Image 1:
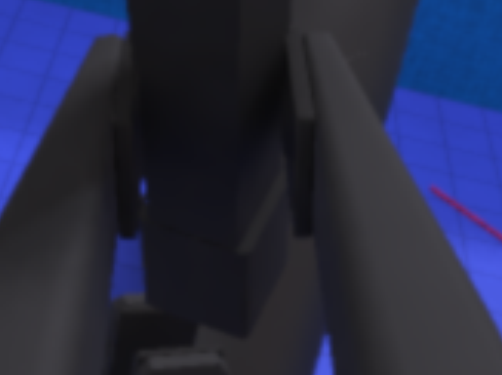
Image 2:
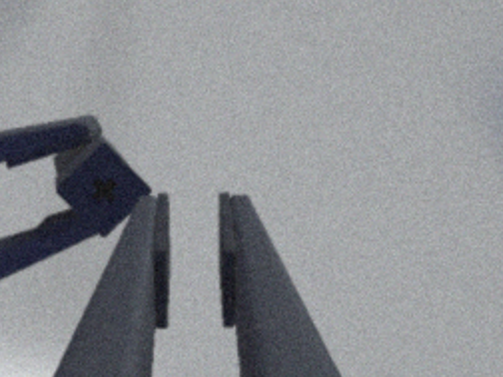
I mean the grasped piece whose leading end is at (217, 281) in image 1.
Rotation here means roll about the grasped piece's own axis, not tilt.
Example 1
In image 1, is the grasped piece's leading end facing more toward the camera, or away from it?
Away
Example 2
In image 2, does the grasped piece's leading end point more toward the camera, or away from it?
Toward
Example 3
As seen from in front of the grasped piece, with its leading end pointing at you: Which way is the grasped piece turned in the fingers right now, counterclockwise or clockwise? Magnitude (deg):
24° counterclockwise
